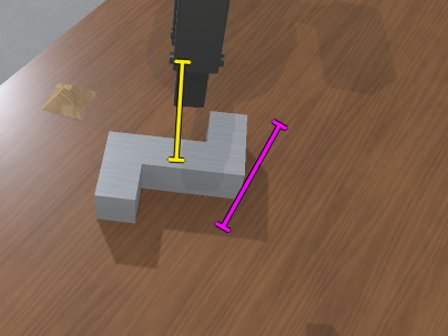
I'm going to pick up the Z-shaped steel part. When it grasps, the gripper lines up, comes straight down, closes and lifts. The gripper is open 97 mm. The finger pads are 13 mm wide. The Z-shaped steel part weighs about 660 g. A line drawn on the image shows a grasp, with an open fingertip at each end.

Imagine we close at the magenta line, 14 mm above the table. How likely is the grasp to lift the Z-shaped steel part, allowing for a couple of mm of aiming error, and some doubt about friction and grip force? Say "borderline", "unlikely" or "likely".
unlikely
